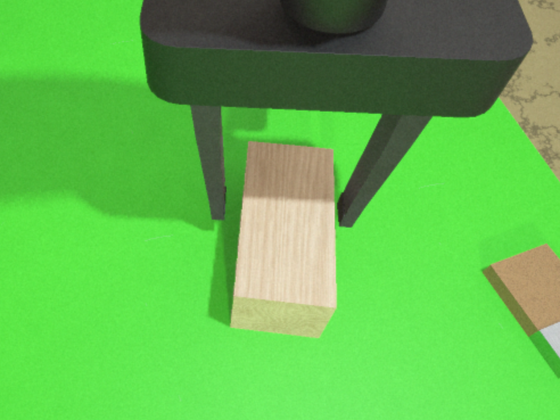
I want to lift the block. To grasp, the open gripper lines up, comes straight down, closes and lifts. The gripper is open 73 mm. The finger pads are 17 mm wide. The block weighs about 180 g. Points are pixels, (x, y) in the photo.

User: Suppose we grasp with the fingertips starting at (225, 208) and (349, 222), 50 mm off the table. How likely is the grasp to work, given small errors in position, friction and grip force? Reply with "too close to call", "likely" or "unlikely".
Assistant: too close to call
